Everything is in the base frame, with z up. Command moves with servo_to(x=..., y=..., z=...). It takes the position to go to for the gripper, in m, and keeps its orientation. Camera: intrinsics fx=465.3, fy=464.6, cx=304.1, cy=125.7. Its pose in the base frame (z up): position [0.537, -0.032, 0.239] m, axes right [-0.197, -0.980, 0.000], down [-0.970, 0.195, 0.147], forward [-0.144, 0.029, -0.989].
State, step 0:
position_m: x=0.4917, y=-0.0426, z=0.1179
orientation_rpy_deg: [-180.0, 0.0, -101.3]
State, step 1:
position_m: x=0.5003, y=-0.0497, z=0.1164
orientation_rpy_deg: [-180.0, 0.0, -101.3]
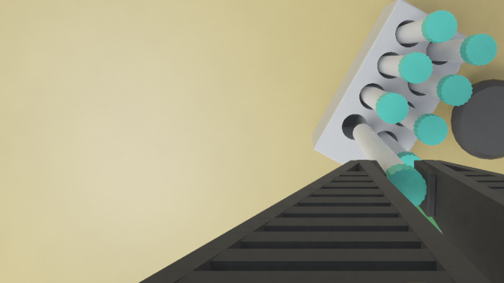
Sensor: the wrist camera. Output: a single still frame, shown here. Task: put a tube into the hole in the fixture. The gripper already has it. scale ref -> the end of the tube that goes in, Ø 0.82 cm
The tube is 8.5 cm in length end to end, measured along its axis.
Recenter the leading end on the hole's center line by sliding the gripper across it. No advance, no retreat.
servo_to(x=0.5024, y=-0.0476, z=0.1164)
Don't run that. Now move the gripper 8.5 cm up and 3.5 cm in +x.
servo_to(x=0.5353, y=-0.0497, z=0.2014)
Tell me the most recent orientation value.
[-180.0, 0.0, -101.3]
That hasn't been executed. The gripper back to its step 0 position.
servo_to(x=0.4917, y=-0.0426, z=0.1179)
